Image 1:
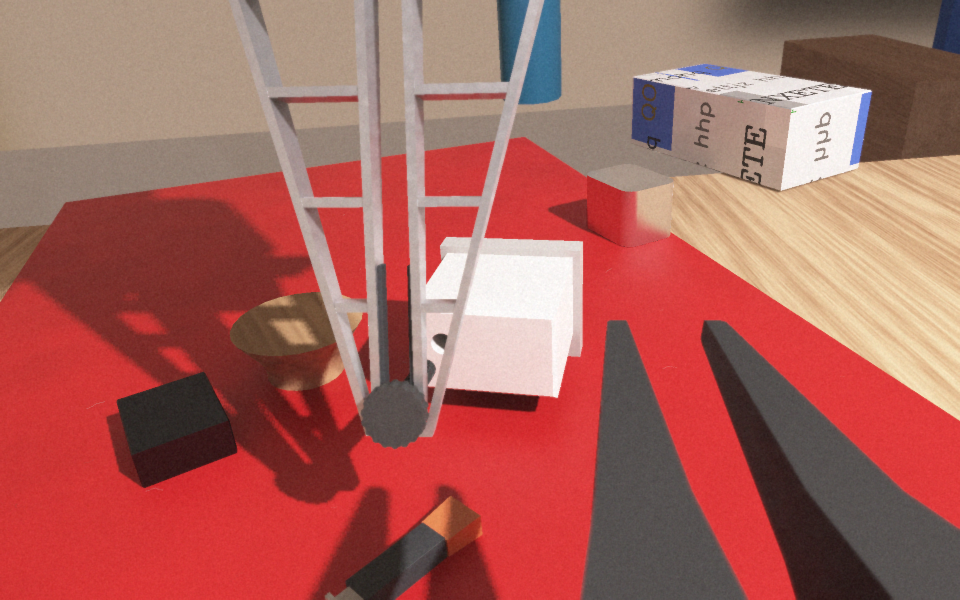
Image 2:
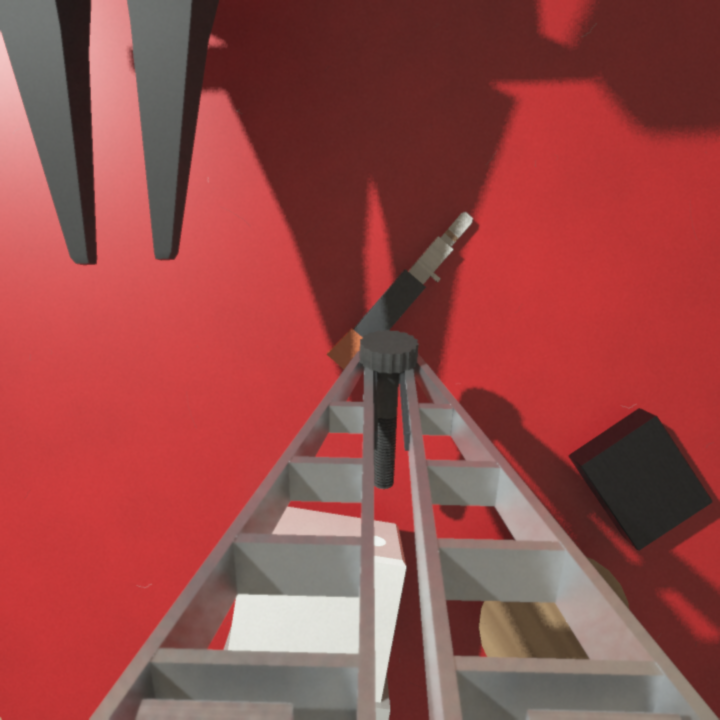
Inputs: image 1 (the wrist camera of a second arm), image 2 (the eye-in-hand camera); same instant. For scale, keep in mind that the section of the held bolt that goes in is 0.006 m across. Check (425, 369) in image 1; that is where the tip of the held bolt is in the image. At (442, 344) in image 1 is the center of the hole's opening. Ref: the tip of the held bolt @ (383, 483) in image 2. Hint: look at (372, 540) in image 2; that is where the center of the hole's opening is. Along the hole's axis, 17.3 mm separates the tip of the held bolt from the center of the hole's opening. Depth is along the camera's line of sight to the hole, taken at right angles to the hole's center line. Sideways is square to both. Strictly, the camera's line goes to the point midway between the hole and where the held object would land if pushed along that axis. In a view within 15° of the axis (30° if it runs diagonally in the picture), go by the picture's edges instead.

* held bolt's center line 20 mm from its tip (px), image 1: (411, 389)
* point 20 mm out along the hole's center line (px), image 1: (422, 381)
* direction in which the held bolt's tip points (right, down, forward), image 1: [0.09, -0.15, 0.98]
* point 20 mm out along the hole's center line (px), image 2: (385, 471)
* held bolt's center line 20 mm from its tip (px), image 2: (385, 419)
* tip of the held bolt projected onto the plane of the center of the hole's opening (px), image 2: (372, 543)
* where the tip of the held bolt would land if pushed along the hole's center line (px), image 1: (442, 337)

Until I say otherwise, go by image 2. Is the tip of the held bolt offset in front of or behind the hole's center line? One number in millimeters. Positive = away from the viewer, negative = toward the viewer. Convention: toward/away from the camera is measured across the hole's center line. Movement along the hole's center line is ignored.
-2.3

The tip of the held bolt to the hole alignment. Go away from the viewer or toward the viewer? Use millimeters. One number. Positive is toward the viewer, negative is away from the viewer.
-2.3

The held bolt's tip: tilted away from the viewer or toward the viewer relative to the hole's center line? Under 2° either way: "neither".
away

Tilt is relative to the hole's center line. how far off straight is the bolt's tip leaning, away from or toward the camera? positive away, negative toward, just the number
+19.6°
